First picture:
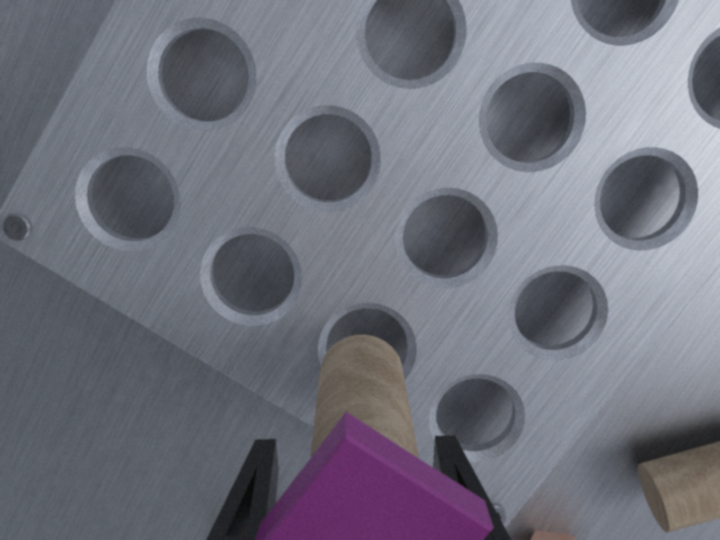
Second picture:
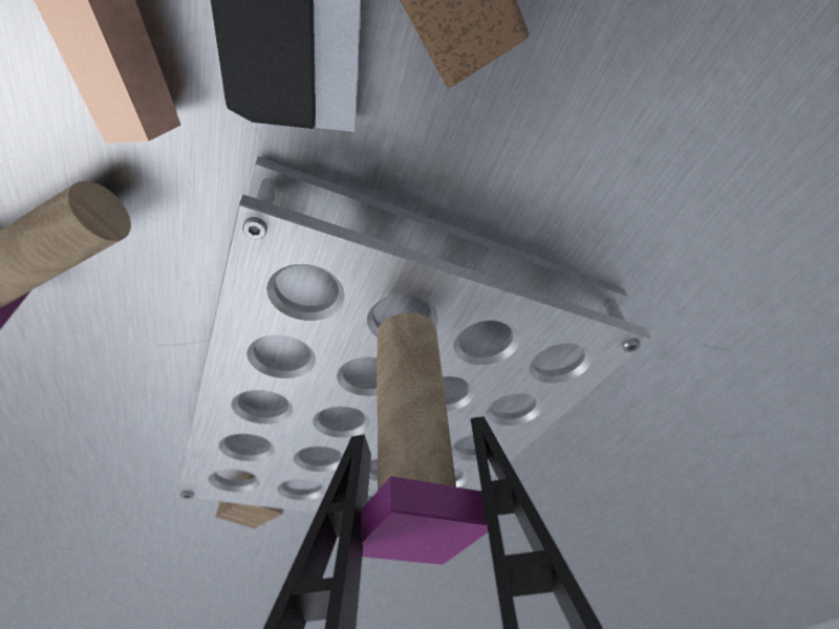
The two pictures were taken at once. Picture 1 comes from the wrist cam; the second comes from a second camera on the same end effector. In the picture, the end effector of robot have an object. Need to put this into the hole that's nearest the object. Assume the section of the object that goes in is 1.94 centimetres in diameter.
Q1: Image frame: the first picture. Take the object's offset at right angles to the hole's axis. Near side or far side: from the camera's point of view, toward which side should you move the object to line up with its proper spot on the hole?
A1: Near side
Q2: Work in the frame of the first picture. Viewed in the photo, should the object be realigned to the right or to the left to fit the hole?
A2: Right
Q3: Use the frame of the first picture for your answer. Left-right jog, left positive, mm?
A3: -2 mm
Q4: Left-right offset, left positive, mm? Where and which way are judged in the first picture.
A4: 2 mm
